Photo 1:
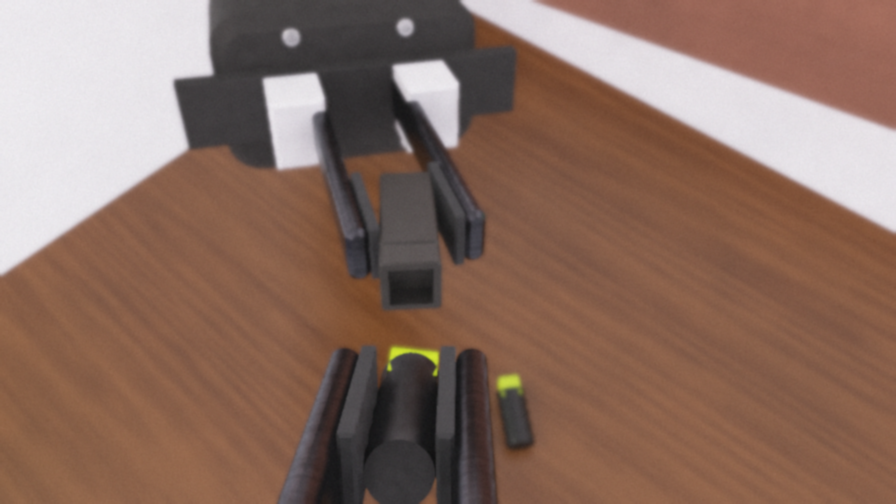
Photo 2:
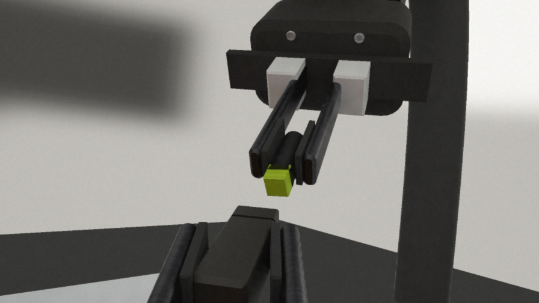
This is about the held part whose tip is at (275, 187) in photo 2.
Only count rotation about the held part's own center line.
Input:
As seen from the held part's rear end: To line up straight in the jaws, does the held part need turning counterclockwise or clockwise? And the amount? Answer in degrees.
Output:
counterclockwise, 7°

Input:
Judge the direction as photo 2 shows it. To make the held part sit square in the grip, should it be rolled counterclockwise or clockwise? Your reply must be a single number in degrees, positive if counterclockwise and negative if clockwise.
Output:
-7

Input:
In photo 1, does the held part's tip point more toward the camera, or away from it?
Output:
away

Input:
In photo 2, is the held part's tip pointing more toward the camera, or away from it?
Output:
toward

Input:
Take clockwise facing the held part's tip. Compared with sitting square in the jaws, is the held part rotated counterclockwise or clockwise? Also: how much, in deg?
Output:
counterclockwise, 7°

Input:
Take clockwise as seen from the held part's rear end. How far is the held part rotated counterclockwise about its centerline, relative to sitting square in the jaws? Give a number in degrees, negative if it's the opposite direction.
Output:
-7
